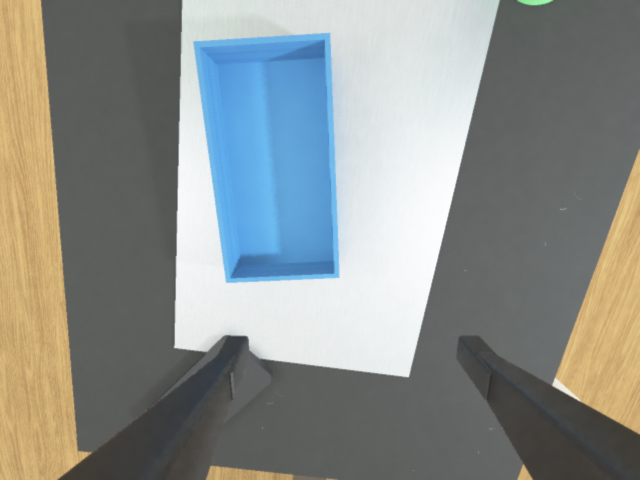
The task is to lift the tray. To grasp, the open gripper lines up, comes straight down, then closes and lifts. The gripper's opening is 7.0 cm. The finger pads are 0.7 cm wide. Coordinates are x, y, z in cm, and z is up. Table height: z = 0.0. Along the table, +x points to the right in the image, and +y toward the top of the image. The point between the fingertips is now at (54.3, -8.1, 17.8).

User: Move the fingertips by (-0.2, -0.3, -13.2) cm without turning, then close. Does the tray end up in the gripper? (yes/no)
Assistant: no

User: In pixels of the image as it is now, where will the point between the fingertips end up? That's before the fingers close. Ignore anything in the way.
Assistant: (333, 250)
